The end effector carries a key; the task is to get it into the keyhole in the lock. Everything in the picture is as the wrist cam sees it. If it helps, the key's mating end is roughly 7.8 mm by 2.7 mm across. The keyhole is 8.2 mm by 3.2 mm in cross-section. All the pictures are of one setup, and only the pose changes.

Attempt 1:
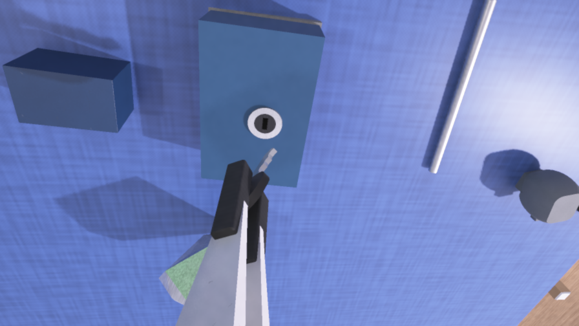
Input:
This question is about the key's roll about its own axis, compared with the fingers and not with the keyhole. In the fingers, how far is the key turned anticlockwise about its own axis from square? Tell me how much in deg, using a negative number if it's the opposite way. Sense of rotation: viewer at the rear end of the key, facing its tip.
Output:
24.7

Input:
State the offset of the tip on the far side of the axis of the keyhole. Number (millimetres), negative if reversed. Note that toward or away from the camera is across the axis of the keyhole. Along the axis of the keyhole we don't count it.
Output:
0.7

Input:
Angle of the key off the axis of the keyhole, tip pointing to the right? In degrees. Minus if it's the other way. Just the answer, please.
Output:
16.2
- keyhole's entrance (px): x=264, y=123

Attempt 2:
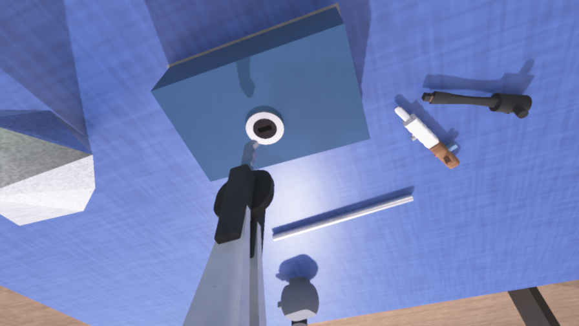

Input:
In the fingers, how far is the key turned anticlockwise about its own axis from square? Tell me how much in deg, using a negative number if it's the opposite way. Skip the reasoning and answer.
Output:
0.0

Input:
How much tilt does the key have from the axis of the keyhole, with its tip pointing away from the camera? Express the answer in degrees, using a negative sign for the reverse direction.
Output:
2.2

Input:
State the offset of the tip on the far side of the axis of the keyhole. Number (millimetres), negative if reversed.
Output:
2.7

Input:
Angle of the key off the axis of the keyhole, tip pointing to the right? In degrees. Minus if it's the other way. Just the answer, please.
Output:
-0.2
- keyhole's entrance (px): x=264, y=128

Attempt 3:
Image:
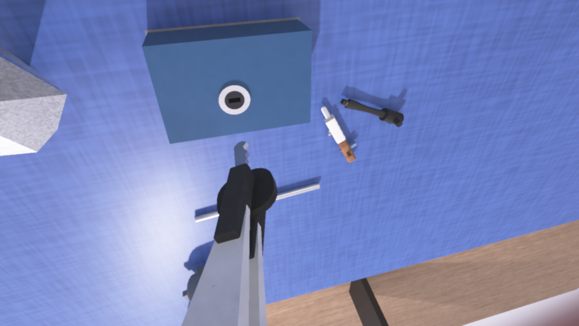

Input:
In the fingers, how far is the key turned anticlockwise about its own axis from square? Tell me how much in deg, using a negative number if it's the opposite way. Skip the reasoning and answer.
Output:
0.3

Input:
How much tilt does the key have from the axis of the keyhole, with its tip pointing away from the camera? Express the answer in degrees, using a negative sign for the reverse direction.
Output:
1.7

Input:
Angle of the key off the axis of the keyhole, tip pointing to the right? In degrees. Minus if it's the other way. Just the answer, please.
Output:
4.3
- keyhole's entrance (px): x=234, y=100

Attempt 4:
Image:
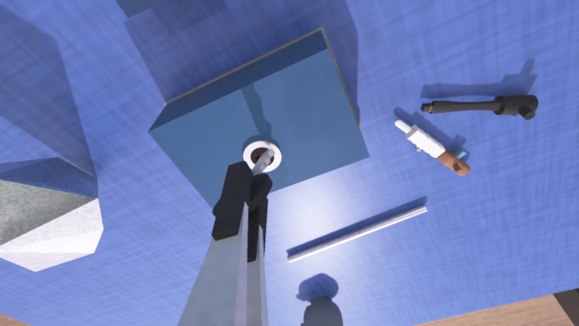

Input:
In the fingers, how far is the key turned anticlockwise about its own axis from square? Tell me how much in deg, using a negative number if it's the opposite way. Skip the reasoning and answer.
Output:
10.5

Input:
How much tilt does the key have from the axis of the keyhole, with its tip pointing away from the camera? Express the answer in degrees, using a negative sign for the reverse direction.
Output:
4.1

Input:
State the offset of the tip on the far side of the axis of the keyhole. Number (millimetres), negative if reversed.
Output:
-6.2

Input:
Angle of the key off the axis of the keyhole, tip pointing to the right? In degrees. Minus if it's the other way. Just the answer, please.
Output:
14.8
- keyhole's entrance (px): x=262, y=157

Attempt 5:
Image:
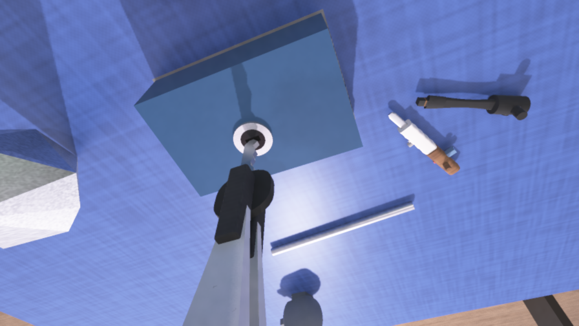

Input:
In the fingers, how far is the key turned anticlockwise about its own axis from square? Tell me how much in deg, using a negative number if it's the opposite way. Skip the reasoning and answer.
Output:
0.0

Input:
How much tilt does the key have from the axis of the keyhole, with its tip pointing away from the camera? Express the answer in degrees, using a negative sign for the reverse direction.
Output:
0.0

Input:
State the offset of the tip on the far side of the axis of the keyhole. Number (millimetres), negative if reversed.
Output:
0.0

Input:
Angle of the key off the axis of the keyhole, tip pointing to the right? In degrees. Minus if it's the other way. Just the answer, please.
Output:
0.0
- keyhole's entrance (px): x=253, y=140

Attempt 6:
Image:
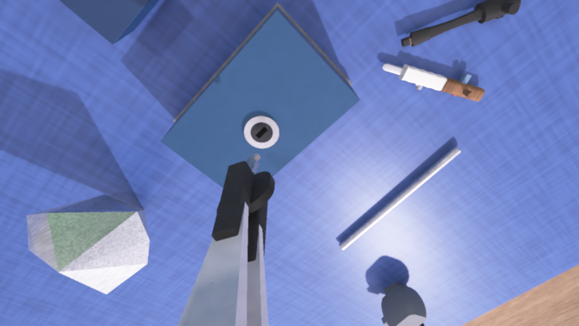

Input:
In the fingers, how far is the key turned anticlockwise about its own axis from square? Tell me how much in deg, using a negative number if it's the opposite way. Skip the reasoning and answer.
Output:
7.6

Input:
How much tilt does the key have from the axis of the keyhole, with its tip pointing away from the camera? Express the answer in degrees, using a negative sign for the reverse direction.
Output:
5.0

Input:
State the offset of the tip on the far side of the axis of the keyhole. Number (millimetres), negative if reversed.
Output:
5.1

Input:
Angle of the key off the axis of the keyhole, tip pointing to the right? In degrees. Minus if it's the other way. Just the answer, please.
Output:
1.3
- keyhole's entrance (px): x=261, y=132

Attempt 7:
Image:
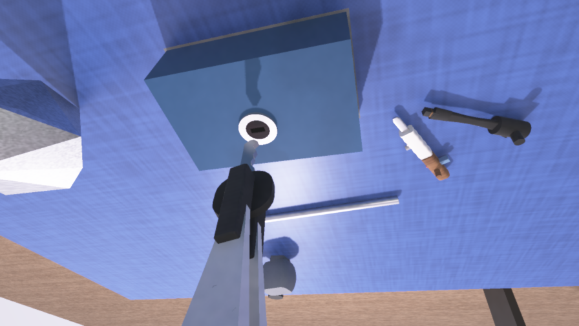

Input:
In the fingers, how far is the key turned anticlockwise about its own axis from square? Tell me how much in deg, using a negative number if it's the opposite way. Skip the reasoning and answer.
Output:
-6.6

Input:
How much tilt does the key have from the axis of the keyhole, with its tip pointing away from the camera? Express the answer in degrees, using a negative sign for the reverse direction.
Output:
9.3

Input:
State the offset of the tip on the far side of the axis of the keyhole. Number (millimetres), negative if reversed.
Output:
2.0

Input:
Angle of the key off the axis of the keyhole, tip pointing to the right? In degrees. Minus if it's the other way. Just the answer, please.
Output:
-2.4
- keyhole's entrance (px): x=257, y=130

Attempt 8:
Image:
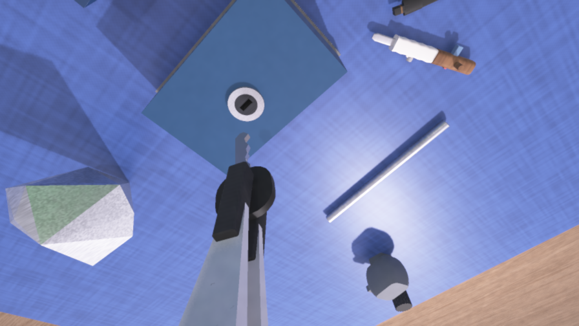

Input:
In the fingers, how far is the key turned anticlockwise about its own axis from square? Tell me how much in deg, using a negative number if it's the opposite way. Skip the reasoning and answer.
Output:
0.1

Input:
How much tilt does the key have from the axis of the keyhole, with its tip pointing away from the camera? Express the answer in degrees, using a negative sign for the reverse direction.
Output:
-6.3

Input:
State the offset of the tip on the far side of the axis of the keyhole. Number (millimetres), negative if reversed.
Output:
5.1

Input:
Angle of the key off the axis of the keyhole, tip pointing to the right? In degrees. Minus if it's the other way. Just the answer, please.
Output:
-7.1
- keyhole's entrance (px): x=246, y=104
